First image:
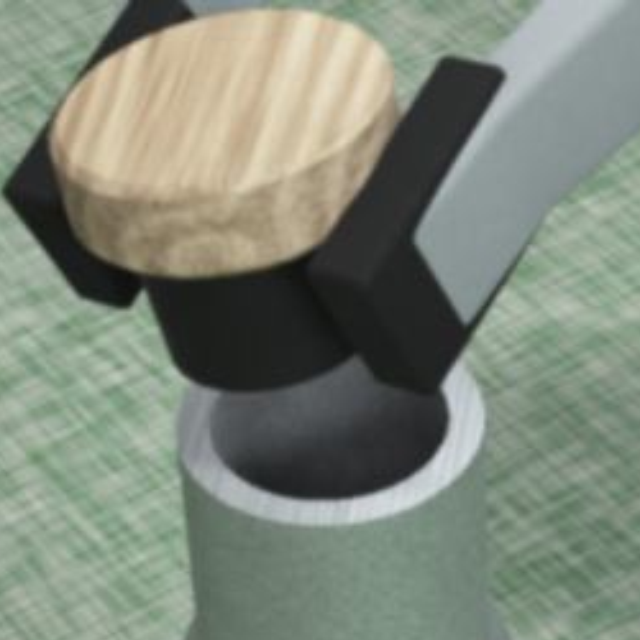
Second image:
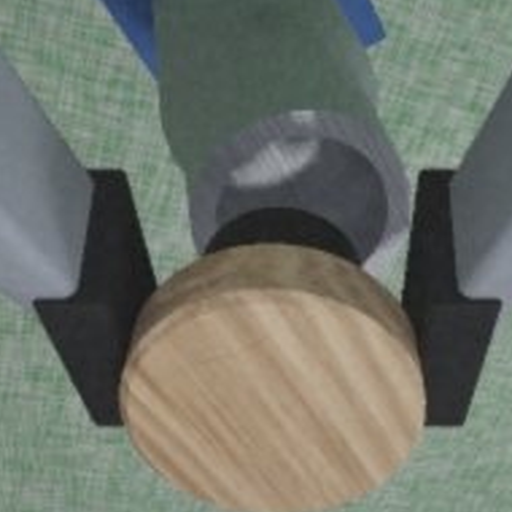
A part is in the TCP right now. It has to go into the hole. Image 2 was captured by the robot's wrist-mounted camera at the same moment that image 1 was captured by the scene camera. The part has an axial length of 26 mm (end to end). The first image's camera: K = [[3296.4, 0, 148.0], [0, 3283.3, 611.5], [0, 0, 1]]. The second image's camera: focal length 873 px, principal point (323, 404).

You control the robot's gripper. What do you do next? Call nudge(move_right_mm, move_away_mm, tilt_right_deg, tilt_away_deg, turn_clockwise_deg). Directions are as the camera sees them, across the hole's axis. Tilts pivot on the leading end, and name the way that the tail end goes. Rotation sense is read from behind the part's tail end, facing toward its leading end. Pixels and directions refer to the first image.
nudge(4.7, -1.3, 8, -6, 0)
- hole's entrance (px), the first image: (329, 420)
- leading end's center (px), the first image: (273, 329)
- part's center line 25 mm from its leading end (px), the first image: (219, 107)
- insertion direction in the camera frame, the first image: [0.09, 0.71, 0.70]
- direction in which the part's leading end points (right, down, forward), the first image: [0.22, 0.76, 0.61]
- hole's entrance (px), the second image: (302, 219)
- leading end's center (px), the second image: (281, 279)
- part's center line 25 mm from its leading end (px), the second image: (273, 412)
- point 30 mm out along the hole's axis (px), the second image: (343, 355)
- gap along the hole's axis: 11.0 mm
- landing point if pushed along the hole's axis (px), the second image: (270, 235)
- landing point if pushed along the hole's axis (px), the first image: (280, 415)
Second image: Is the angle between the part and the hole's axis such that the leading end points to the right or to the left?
right
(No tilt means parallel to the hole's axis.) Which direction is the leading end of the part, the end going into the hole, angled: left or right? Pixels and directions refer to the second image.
right
